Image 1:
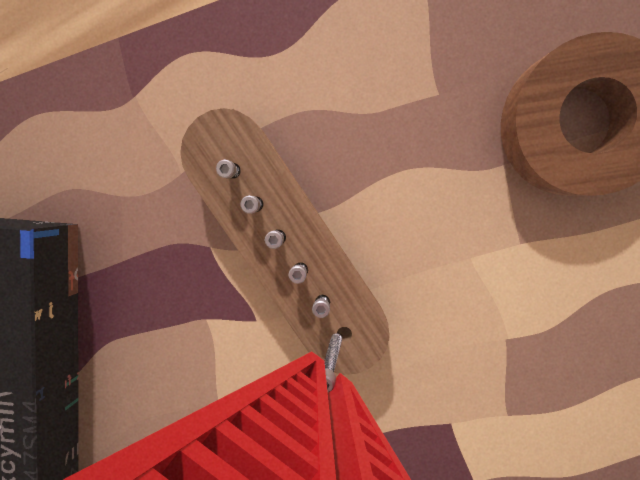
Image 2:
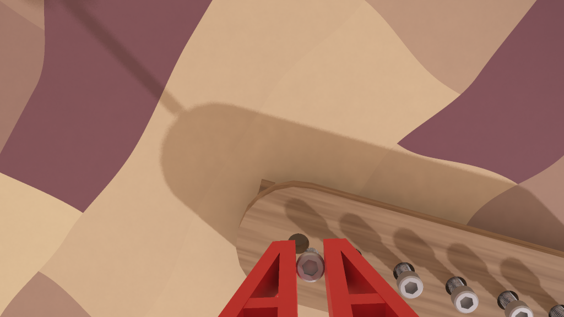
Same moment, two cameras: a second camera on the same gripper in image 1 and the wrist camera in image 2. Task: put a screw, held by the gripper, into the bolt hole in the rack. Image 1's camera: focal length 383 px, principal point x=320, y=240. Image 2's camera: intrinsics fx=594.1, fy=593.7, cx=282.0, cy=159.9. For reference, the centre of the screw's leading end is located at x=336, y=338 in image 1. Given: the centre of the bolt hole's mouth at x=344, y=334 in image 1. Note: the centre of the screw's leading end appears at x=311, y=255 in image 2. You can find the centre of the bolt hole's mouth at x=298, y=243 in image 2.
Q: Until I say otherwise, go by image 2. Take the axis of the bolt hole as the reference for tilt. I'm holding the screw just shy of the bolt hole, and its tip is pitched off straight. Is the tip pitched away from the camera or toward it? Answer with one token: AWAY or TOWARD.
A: AWAY

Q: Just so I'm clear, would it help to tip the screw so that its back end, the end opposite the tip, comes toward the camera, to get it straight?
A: No

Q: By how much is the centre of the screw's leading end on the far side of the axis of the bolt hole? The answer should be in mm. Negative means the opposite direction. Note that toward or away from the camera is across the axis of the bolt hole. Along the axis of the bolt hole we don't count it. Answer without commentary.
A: -0.1

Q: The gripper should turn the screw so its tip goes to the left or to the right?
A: So the tip goes to the left.

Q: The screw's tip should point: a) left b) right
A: a
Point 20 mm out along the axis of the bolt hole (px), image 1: x=344, y=364
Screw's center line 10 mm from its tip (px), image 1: x=330, y=361
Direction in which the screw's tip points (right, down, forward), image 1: [0.20, -0.34, 0.92]
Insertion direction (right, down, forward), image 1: [0.07, -0.11, 0.99]
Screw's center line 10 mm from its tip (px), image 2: x=310, y=261
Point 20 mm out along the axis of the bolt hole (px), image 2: x=299, y=285
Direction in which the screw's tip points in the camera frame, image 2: [0.06, 0.05, 1.00]
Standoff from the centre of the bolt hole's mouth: 6.8 mm
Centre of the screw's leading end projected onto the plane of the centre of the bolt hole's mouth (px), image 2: x=310, y=242
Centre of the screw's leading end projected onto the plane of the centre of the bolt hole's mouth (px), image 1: x=337, y=329
